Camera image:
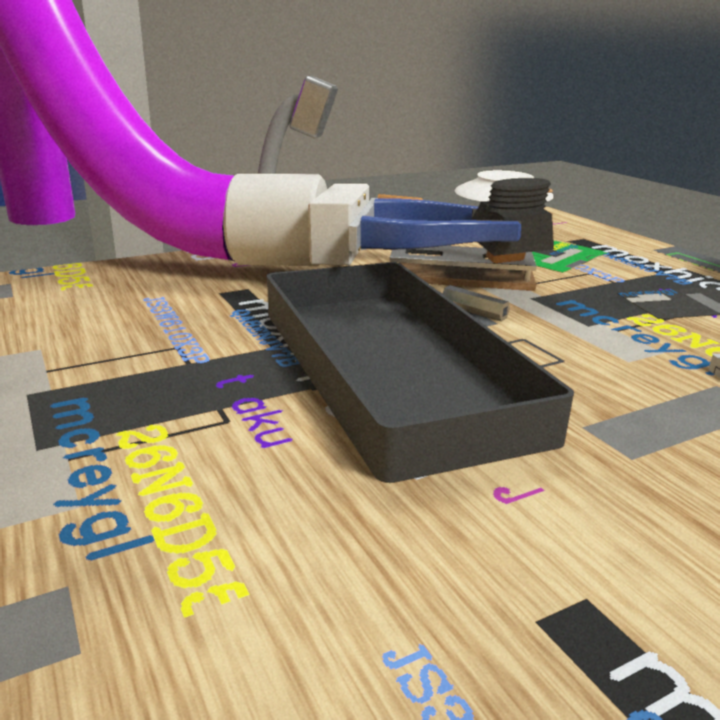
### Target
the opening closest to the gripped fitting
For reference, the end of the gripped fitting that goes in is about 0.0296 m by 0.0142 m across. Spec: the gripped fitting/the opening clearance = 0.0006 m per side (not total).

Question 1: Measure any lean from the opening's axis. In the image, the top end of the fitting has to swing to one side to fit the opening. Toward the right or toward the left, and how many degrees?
Toward the left, 5°
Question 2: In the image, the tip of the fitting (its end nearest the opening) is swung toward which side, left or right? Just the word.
left
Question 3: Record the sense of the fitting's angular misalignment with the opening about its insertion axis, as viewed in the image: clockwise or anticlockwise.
anticlockwise
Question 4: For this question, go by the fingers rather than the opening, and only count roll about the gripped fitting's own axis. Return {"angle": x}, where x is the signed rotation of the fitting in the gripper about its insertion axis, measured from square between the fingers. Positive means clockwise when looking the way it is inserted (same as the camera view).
{"angle": -31}
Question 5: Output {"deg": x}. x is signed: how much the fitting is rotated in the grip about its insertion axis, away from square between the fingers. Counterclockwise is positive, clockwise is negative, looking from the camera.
{"deg": 31}
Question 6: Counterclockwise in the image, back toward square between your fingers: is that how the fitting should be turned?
No
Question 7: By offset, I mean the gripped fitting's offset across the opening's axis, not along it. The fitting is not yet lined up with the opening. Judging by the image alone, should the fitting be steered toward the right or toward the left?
Toward the left
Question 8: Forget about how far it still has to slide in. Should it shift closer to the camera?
No
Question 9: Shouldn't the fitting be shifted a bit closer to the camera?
No
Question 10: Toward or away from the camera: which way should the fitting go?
Away from the camera
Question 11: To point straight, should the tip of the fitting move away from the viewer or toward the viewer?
toward
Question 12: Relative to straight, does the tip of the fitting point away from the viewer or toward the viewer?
away
